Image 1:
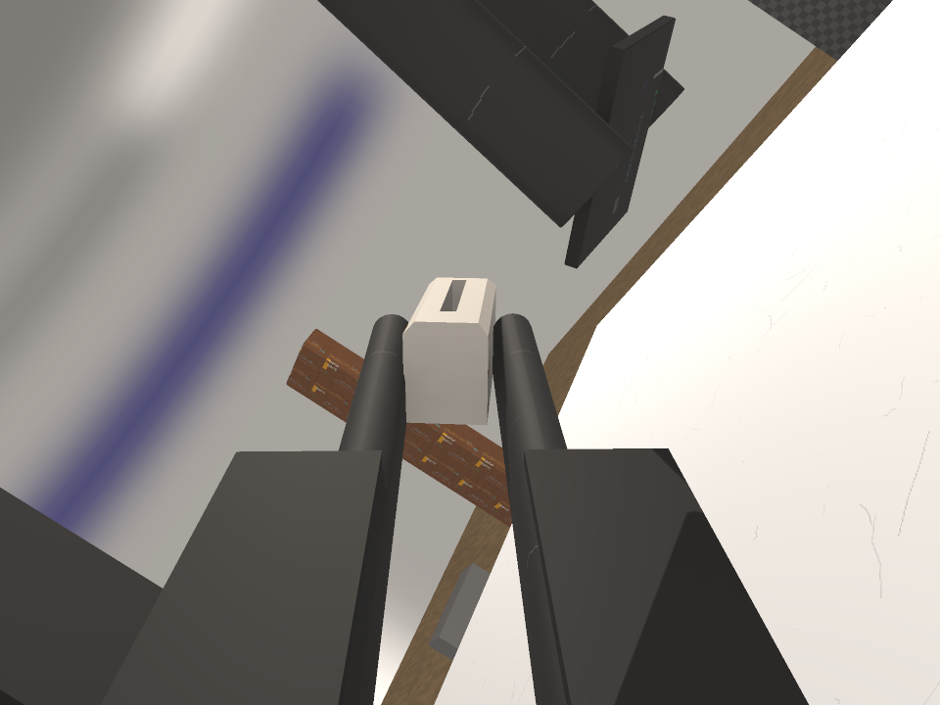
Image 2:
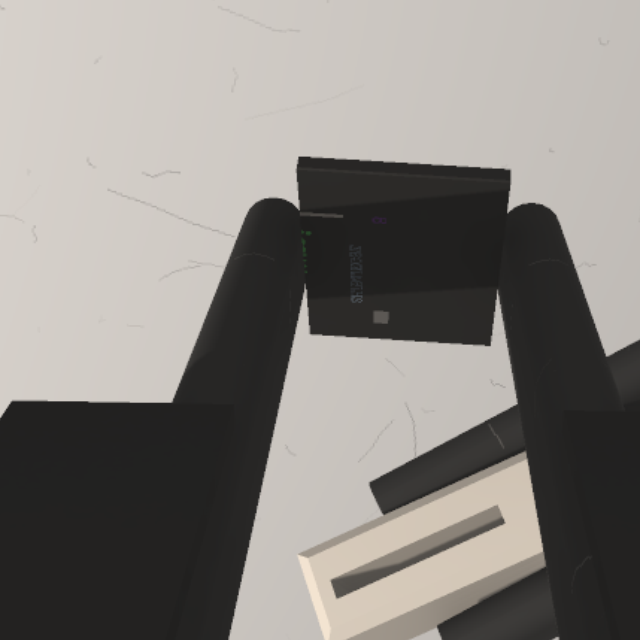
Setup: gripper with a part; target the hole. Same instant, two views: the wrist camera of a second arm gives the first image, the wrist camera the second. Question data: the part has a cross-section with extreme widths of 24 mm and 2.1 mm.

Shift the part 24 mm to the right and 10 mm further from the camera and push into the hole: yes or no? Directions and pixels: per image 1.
No. That move goes the wrong way. Tilt the part's tail end 7 degrees to the left and 19 degrees further from the camera, pivoting on its leading end. Turn it 23 degrees anticlockwise, as seen from its tail end. Move the part 24 mm to the left and 10 mm further from the camera. Then push it straight in.

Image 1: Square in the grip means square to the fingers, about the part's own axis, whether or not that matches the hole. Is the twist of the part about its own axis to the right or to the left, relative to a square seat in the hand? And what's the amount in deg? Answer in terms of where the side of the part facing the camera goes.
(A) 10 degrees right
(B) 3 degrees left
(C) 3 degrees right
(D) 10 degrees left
B

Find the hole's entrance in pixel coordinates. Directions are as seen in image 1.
x=454, y=294

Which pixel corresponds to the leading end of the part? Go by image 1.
x=597, y=237

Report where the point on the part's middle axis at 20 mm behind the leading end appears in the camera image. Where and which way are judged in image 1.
x=625, y=116

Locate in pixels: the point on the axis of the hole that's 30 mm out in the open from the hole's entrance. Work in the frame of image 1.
x=454, y=121

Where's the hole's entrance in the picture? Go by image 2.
x=417, y=551

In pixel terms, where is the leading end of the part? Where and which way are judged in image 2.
x=400, y=334

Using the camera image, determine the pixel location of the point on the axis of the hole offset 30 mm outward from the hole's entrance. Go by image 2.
x=351, y=495

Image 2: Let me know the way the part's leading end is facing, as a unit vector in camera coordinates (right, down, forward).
[-0.03, 0.63, 0.78]

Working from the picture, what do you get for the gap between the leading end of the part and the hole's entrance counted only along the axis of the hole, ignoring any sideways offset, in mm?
12

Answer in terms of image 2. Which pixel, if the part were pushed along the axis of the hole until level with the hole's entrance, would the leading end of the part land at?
x=422, y=366

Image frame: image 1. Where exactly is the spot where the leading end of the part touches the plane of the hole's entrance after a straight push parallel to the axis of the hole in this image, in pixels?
x=593, y=311

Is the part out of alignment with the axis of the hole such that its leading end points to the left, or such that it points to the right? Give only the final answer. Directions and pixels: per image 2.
Left
